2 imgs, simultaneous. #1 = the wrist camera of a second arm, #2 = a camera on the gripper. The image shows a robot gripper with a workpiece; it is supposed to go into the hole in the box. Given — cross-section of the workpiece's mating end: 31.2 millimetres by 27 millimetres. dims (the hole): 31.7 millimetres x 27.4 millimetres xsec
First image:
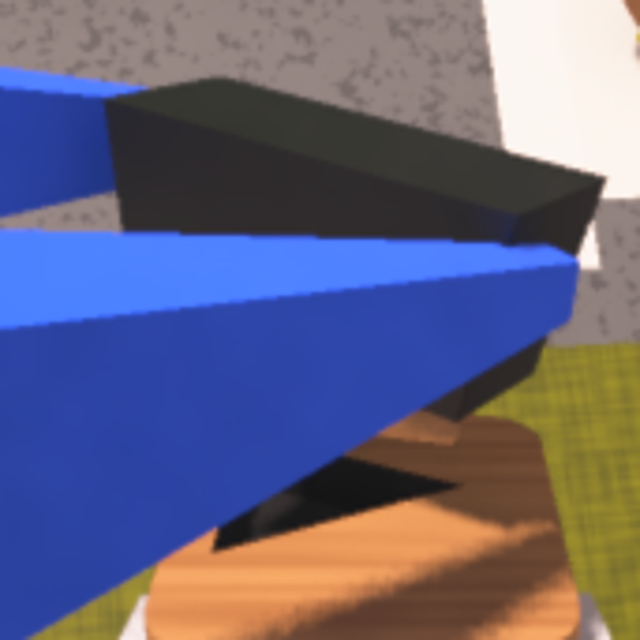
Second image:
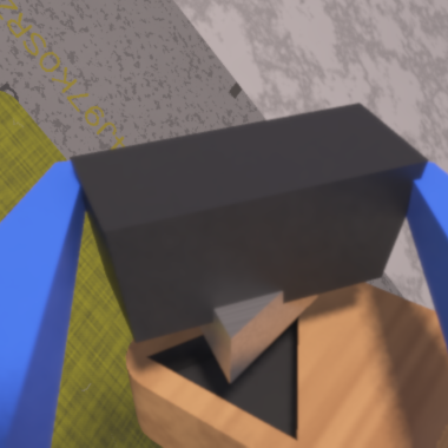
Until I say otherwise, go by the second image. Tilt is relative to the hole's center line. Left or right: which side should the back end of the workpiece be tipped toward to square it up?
Left
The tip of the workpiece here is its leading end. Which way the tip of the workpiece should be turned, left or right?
It should be turned to the right.
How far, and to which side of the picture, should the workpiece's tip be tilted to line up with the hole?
5° to the right
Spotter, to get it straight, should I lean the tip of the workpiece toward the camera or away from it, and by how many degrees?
Away from the camera, 4°
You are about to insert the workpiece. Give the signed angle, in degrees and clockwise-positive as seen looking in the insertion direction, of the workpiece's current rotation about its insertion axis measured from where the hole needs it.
+32°
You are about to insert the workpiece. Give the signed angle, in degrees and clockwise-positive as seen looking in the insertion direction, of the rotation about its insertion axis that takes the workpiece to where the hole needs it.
-32°
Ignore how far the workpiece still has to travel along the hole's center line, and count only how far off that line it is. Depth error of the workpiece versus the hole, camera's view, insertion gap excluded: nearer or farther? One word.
farther
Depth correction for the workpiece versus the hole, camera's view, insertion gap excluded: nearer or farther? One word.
nearer
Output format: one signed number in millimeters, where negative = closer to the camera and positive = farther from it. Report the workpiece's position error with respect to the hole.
2.4
